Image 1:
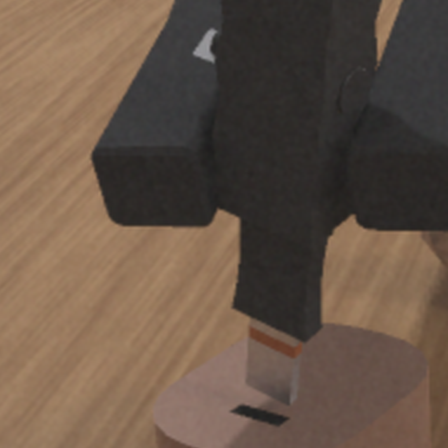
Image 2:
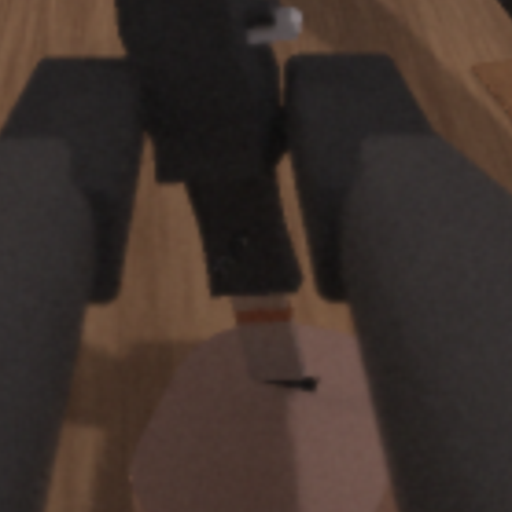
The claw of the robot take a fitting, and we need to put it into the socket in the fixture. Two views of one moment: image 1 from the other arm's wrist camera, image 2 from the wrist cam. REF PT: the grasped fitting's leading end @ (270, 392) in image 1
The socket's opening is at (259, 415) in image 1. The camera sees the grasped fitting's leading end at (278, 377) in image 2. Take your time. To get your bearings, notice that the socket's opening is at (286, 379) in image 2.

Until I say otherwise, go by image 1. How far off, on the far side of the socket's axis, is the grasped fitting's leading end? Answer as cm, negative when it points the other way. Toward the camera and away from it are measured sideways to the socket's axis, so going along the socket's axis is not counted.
0.12
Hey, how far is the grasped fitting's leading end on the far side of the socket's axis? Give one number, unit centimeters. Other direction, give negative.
0.12
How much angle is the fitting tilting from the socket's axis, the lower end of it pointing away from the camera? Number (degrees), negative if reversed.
14
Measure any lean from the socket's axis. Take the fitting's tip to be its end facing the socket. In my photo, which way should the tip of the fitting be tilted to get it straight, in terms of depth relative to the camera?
Toward the camera
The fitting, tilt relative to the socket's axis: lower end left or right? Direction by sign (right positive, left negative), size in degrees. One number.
-7
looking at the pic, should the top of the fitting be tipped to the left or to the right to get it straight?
left
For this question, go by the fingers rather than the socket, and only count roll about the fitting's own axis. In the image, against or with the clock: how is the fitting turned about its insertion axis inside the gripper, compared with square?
with the clock
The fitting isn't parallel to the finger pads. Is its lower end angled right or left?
Left
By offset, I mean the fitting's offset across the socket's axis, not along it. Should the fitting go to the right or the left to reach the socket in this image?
The left
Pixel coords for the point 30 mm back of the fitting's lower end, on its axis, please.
(292, 114)
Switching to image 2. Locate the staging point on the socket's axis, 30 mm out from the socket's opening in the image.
(280, 91)
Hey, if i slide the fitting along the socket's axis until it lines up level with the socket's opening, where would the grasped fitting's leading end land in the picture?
(279, 391)
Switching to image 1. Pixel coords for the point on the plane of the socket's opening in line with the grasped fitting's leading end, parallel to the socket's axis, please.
(272, 407)
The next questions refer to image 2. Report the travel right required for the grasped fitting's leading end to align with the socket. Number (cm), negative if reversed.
0.07
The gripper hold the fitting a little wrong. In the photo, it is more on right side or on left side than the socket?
Left side
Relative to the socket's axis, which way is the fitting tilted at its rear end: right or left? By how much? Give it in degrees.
Left, 11°
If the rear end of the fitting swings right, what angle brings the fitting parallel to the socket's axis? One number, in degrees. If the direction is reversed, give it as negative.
11
